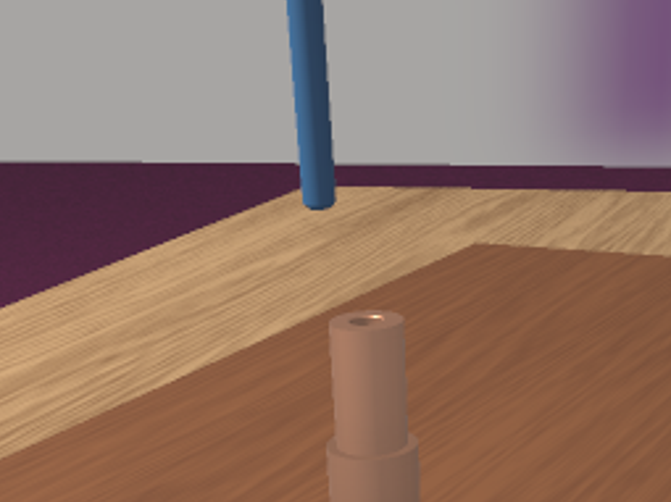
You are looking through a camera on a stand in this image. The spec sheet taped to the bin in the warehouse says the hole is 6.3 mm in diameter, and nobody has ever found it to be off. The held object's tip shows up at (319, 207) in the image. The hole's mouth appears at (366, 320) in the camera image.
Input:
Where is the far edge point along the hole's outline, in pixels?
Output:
(365, 316)
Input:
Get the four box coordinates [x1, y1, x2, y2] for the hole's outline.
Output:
[349, 315, 383, 325]
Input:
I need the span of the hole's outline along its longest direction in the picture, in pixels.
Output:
34
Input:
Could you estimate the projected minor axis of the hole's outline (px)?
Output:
9
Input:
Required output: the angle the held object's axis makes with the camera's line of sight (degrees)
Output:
77
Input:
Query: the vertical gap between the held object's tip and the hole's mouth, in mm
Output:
21.3
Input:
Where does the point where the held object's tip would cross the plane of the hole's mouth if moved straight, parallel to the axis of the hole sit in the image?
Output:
(327, 326)
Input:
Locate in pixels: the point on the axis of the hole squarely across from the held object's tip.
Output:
(360, 202)
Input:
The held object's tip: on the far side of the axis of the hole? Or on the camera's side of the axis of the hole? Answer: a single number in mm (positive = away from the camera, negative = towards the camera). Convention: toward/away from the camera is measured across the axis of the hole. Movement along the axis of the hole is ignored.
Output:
-2.3
